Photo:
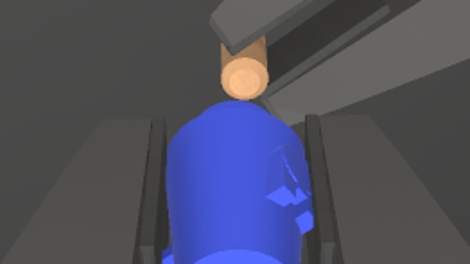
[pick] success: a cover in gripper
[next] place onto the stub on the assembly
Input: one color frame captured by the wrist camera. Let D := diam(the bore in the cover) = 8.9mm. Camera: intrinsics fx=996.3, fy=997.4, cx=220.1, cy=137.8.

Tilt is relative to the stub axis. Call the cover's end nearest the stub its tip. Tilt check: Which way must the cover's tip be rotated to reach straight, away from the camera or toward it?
The tip must be rotated 4.2° away from the camera.
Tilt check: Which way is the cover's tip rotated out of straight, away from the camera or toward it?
The tip is rotated 4.2° toward the camera.
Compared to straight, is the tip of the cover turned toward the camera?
Yes
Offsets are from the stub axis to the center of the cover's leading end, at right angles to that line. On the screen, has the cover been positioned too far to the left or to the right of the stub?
It has been positioned too far to the left.
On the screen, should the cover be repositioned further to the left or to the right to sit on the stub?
It should be repositioned further to the right.
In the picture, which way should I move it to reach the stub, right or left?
right
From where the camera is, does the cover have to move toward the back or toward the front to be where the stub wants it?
back
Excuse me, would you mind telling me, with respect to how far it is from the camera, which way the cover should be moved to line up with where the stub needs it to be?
Farther from the camera
